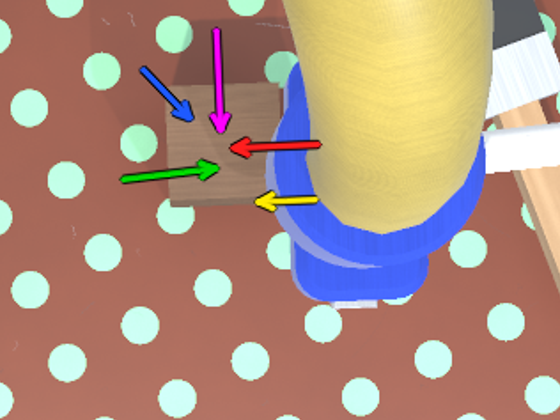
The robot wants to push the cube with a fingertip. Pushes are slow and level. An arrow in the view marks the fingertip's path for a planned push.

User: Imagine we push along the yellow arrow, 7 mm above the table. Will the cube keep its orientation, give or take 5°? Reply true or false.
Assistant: false

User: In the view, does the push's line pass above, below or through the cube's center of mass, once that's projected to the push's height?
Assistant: Below it

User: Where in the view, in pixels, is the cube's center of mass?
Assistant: (222, 147)

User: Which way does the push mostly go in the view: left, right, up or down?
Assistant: left

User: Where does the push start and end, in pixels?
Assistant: From (315, 199) to (258, 202)
